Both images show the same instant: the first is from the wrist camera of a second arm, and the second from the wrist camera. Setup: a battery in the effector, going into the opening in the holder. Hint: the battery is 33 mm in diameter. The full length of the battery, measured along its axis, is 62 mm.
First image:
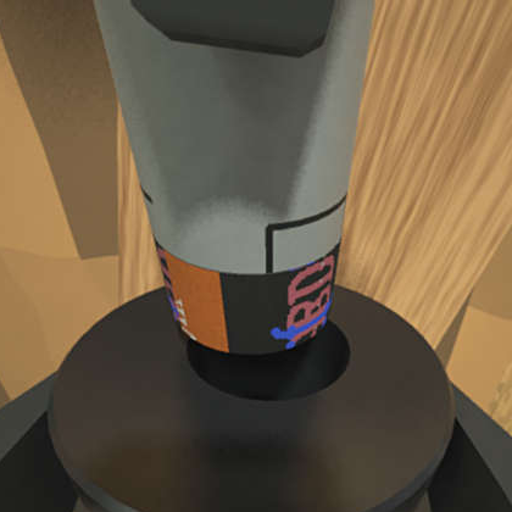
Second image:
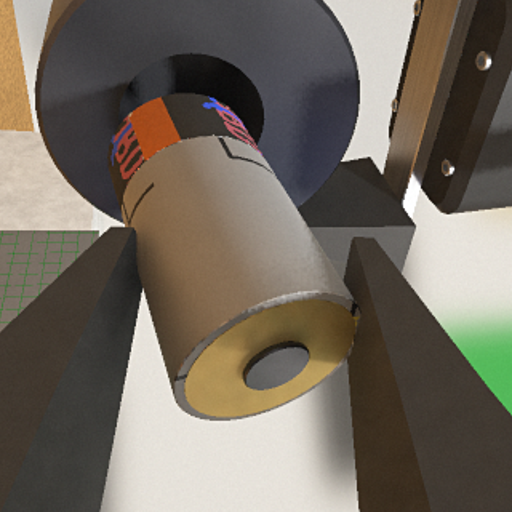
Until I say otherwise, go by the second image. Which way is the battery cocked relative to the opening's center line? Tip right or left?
Left

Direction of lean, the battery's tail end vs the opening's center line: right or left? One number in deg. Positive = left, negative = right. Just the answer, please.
-8

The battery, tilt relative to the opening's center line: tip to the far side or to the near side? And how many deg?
Near side, 2°

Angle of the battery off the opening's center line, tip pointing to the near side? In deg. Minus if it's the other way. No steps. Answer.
2

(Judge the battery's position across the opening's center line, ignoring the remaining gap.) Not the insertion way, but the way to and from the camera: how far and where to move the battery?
3.4 mm closer to the camera

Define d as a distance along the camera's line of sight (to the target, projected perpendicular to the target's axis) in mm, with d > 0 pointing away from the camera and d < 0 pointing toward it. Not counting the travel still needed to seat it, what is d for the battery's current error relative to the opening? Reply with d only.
3.4
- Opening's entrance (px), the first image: (270, 343)
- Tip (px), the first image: (253, 298)
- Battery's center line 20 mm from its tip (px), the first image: (249, 207)
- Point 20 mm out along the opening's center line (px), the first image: (273, 257)
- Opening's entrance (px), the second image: (194, 122)
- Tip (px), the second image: (181, 156)
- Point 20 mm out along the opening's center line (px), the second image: (205, 168)
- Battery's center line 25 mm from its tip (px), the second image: (211, 223)
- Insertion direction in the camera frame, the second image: [-0.28, -0.67, 0.69]
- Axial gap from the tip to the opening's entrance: 8.5 mm
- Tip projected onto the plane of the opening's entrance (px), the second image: (178, 137)
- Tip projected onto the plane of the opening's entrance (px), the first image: (253, 331)
